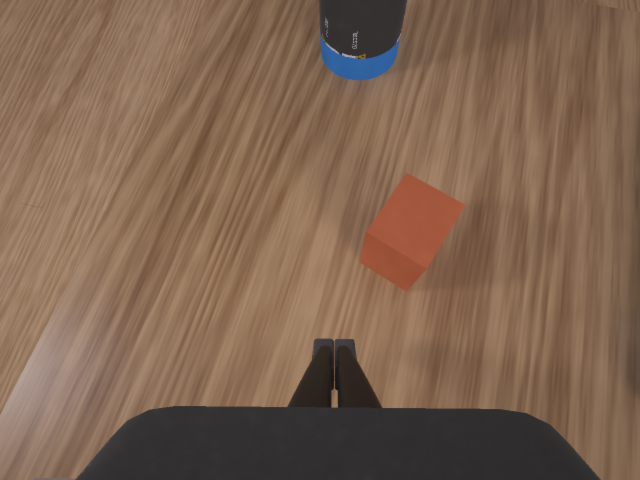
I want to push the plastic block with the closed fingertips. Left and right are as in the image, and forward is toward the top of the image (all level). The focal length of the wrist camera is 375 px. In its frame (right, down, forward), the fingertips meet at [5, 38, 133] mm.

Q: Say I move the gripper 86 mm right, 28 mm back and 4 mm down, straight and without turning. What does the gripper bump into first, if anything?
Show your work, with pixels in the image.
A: Path of the gripper's tip: [334, 348] to [594, 437]
Height above the table: 27 mm to 23 mm
Nothing is in the way.
Answer: Nothing

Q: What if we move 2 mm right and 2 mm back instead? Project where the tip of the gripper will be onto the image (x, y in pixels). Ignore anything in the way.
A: [340, 353]

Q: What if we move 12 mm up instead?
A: [334, 346]

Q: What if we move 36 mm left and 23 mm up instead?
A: [215, 343]
